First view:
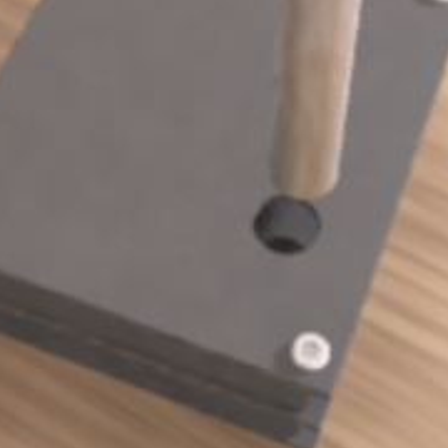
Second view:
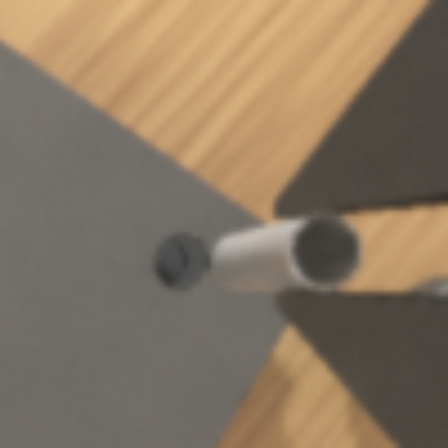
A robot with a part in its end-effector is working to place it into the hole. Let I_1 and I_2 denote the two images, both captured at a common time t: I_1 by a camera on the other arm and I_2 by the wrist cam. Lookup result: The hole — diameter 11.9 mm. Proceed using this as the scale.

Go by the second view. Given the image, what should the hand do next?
Tilt the part's back end 10 deg further from the camera, pivoting on its tip. Move the part 4 mm nearer to the camera. Then slide it straight in.
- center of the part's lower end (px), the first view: (303, 173)
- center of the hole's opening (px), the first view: (286, 223)
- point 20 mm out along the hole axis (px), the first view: (296, 165)
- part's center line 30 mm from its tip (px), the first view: (317, 31)
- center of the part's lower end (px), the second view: (238, 262)
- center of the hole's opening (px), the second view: (182, 262)
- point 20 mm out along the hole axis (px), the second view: (211, 261)
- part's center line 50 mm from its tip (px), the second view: (291, 255)
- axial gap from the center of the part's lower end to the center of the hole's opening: 24 mm
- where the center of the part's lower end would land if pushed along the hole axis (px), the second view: (200, 263)
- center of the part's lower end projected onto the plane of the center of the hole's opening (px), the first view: (290, 243)
